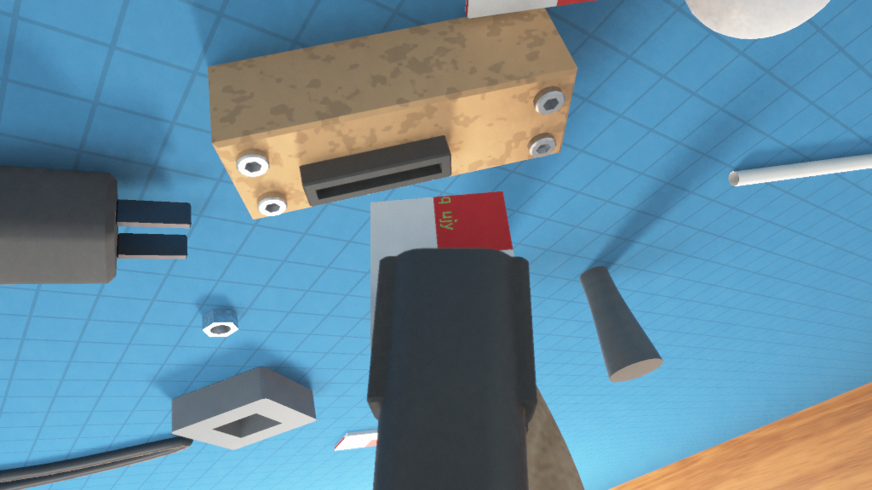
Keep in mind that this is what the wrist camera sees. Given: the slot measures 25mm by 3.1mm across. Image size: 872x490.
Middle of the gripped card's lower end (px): [436, 199]
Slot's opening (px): [379, 181]
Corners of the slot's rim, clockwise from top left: [315, 190], [441, 162], [441, 172], [318, 199]
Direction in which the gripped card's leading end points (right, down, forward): [-0.07, -0.81, 0.58]
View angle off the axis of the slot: 51°
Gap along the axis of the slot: 11 mm
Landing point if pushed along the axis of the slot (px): [423, 156]
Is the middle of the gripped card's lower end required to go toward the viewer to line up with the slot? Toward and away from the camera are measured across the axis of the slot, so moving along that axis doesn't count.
No
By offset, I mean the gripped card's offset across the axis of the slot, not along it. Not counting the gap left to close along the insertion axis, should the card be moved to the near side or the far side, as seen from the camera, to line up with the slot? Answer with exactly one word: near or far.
far
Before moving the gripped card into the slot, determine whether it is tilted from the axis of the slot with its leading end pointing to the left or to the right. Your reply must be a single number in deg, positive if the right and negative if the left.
9
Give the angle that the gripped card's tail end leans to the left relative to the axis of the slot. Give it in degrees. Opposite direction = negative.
9
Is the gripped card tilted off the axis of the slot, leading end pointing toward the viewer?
No
